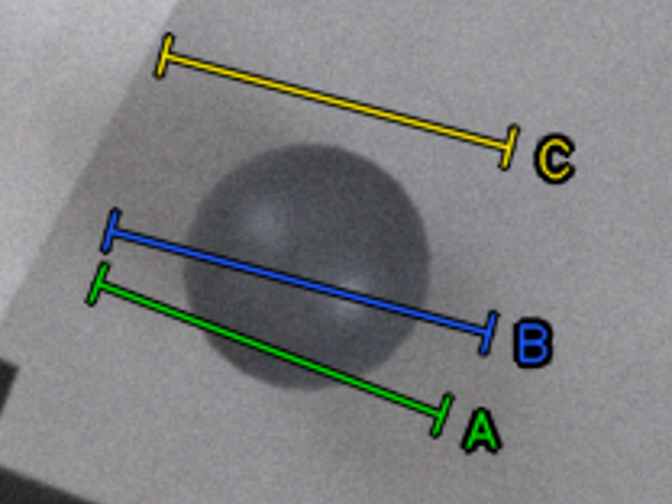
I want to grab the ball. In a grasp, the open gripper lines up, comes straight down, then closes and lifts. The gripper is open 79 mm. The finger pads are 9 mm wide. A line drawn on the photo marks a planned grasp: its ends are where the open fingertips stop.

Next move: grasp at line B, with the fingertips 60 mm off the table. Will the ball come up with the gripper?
No.
